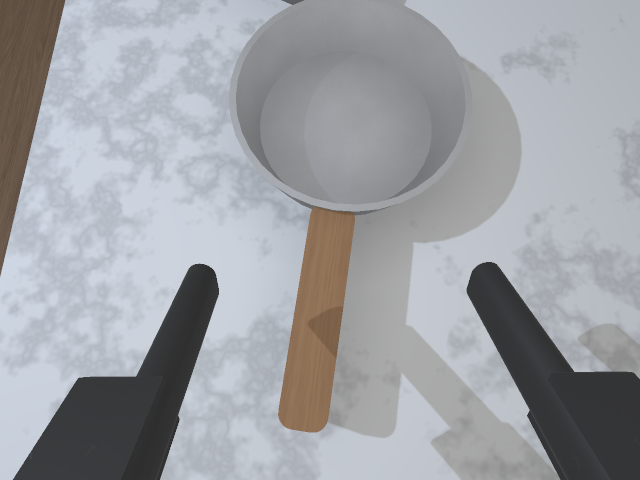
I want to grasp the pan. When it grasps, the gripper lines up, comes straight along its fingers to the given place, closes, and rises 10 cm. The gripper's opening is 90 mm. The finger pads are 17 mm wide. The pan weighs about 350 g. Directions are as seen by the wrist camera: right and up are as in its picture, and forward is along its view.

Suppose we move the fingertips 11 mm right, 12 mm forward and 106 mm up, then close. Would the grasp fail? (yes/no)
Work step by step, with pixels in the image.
Open fingertips: [255, 7] and [484, 8]
Their height above the table: 79 mm
Way in: clear.
Between the pads: nothing. They close 55 mm to the side of it.
Answer: yes

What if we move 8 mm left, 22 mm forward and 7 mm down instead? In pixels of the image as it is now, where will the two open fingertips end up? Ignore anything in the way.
[215, 292] and [428, 290]

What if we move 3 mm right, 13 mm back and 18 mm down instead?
[216, 343] and [495, 340]

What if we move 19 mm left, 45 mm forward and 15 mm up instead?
[206, 239] and [391, 238]

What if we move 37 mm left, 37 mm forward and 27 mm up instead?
[161, 214] and [355, 213]

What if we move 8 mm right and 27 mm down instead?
[239, 357] and [489, 355]

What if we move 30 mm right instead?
[302, 281] and [552, 279]

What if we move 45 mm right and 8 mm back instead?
[344, 284] and [611, 282]

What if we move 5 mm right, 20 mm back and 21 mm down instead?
[215, 359] and [513, 356]
